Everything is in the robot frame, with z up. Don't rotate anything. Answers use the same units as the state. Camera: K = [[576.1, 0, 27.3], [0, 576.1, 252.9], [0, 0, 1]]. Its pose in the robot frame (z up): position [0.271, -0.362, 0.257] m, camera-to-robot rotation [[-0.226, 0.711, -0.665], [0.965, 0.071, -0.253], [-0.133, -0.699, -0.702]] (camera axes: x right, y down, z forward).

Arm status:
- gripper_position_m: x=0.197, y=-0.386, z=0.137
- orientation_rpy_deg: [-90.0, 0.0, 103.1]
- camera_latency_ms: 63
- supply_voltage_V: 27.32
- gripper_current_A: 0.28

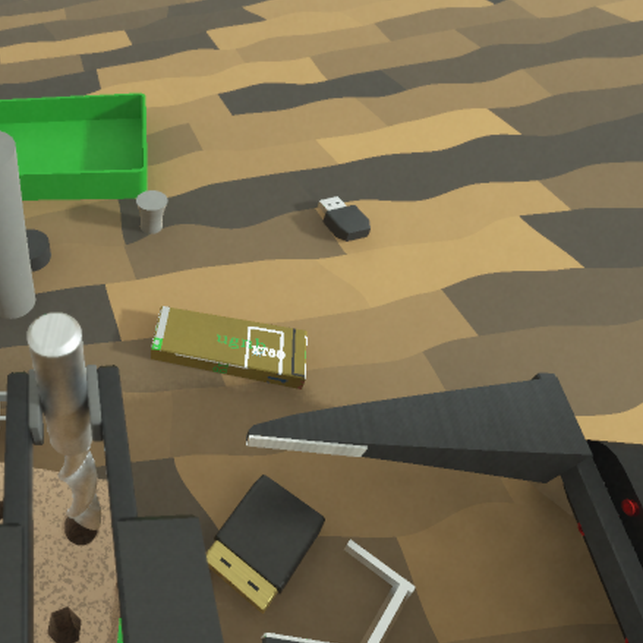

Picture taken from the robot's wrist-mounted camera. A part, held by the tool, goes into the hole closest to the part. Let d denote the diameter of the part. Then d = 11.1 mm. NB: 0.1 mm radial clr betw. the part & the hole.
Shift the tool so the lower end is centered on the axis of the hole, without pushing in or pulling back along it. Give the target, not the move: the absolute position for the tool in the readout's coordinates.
x=0.197, y=-0.388, z=0.137

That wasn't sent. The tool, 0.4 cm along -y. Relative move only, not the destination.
x=0.000, y=-0.004, z=0.000
